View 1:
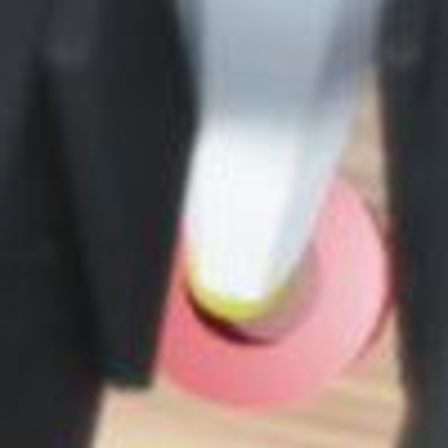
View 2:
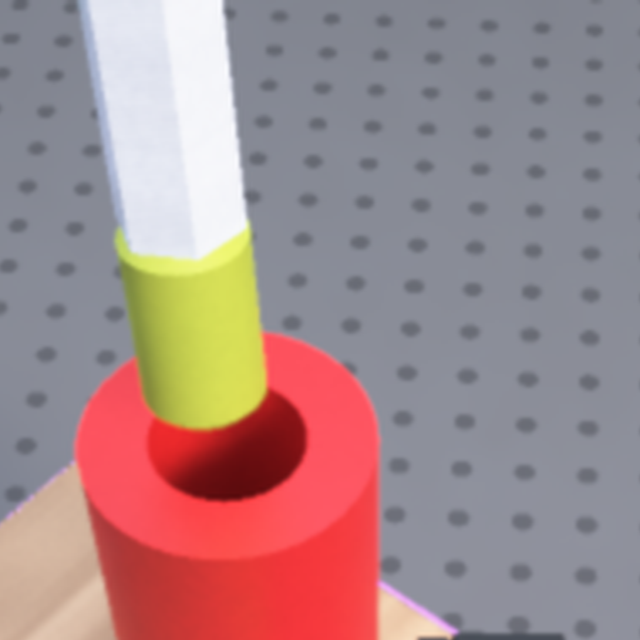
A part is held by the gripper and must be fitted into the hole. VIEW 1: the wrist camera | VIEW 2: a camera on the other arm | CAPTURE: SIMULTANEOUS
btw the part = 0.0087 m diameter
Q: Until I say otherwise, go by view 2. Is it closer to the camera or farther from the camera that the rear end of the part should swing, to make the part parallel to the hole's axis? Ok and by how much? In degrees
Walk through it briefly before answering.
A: If it were straight, the part would be seen about 43° from end-on
It's seen about 51° from end-on
Its rear end leans 51 - 43 = 8° farther from the camera, so its leading end points closer to the camera
Answer: closer, 8°

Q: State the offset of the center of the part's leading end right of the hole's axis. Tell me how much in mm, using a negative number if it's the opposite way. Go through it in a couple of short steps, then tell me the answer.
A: Leading end at [206, 398], hole at [227, 439]
Gap along the axis ≈ 4.6 mm
Pushed straight in, it lands at [211, 442]
Its miss has a component of 16.2 px left
Scale that way ≈ 13.78 px/mm
Offset = 16.2 / 13.78 = 1.2 mm
Answer: -1.2

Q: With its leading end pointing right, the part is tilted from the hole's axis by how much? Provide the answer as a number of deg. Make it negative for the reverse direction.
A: 1
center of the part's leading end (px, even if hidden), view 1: [239, 265]
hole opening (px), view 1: [253, 277]
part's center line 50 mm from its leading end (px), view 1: [253, 178]
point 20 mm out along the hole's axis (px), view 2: [203, 224]
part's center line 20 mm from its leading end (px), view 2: [169, 141]
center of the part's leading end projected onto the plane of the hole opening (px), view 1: [244, 266]
